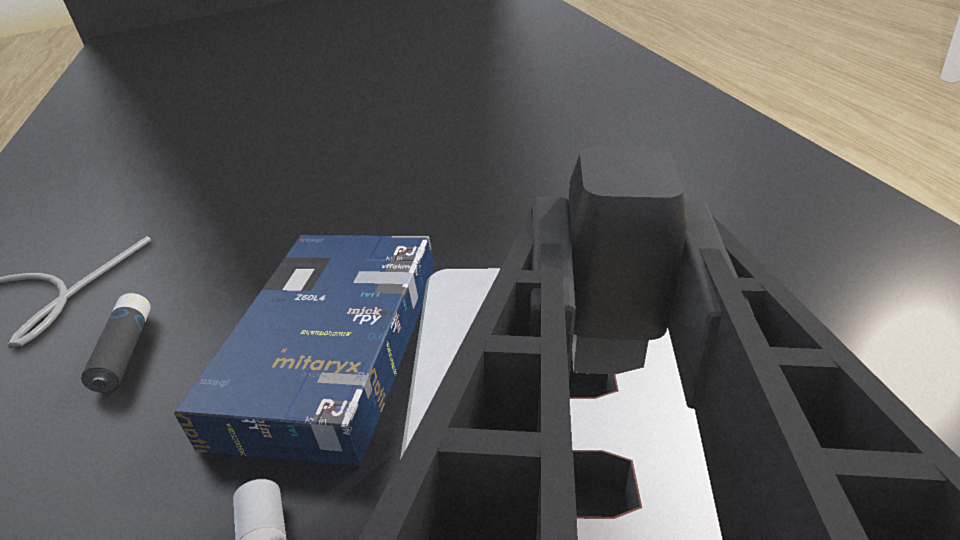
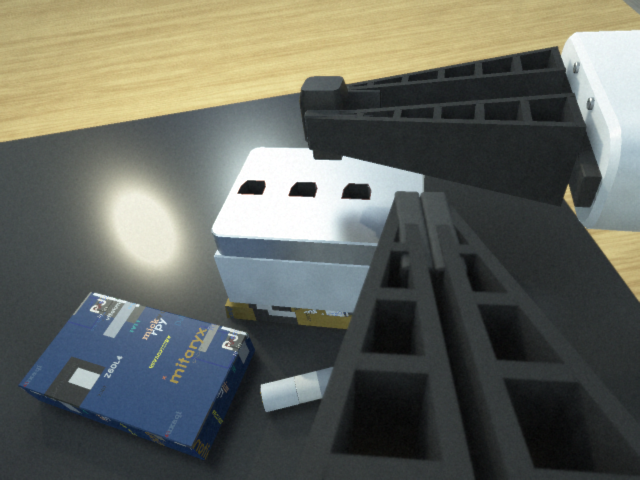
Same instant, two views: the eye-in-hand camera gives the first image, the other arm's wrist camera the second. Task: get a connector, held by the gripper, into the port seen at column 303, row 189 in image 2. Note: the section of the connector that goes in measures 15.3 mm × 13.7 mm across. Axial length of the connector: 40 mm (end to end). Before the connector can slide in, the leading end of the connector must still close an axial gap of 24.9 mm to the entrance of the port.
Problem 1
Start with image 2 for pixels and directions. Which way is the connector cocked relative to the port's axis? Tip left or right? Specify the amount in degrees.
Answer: 1.5 degrees right
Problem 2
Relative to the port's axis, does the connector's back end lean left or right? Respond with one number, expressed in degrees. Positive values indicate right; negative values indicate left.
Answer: -1.5
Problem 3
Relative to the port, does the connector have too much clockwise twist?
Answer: Yes.
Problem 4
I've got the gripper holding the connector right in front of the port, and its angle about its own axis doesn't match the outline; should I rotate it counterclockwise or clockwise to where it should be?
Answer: Rotate it 3.3° counterclockwise.
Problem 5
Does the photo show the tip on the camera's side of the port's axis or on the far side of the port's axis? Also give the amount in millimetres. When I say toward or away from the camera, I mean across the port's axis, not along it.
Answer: 3.7 mm to the camera's side
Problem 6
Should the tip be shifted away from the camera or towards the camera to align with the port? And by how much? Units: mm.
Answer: 3.7 mm away
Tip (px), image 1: (606, 348)
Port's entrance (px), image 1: (584, 373)
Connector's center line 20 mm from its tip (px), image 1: (616, 266)
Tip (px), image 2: (330, 153)
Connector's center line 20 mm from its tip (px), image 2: (326, 120)
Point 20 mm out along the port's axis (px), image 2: (299, 160)
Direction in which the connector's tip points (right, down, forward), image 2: [0.11, 0.72, 0.68]
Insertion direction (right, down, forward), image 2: [0.09, 0.72, 0.69]
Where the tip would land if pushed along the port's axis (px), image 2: (333, 189)
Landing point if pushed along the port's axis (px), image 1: (595, 429)
